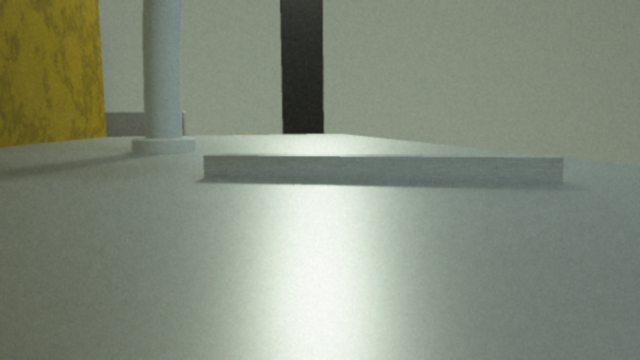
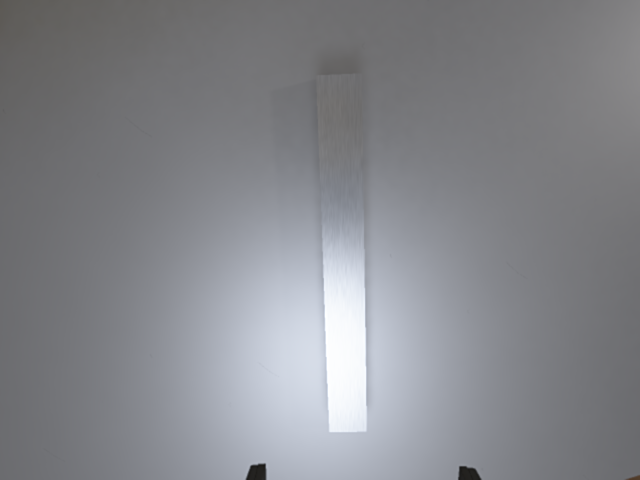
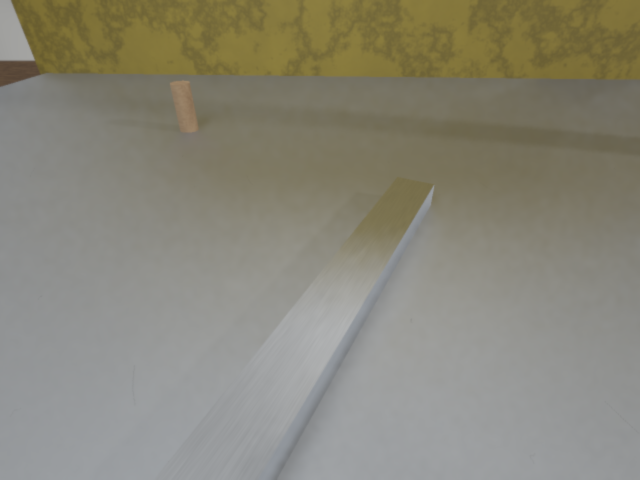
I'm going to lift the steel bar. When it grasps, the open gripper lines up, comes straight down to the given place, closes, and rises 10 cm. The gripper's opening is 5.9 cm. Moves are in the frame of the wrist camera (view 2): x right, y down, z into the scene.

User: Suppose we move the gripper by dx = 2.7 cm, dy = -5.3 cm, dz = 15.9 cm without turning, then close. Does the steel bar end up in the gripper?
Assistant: No.
